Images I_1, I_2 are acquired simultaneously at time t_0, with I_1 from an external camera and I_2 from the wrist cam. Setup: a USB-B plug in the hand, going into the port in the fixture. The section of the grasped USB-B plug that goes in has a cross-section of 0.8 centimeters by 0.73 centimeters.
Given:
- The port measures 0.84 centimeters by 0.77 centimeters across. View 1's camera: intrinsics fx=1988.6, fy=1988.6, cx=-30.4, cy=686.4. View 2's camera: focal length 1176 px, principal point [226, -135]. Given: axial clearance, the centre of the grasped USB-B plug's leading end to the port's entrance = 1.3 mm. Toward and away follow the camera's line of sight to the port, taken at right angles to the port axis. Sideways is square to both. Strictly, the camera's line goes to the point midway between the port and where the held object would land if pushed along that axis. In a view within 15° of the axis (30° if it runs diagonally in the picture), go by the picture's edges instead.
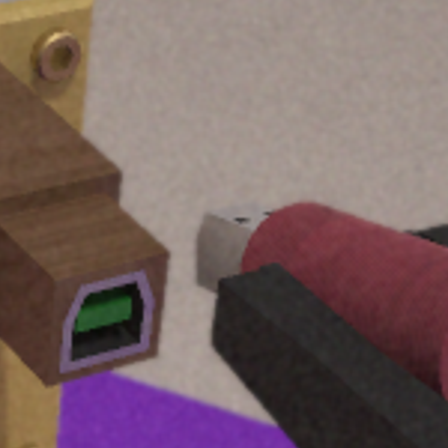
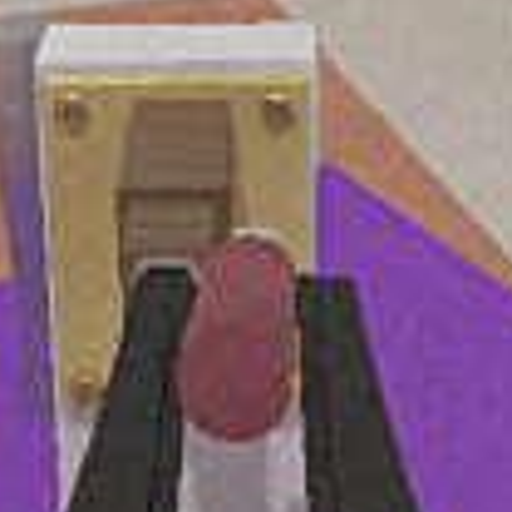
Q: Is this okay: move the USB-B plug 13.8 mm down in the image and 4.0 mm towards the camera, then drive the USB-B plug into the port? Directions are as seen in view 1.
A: No. Tilt the USB-B plug's rear end 9.6° down in the image and 14.4° away from the camera, pivoting on its tip. Then make that move, and push it straight in.
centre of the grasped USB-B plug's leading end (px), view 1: [228, 241]
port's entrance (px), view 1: [108, 320]
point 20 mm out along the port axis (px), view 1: [215, 425]
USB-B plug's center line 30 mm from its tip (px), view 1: [403, 312]
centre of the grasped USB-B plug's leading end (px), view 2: [254, 253]
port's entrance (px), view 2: [167, 289]
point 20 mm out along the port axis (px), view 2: [157, 385]
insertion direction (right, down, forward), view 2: [0.02, -0.27, 0.96]
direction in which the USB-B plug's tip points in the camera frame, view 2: [0.07, 0.02, 1.00]
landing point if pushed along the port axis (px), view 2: [254, 248]
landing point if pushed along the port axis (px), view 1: [221, 235]
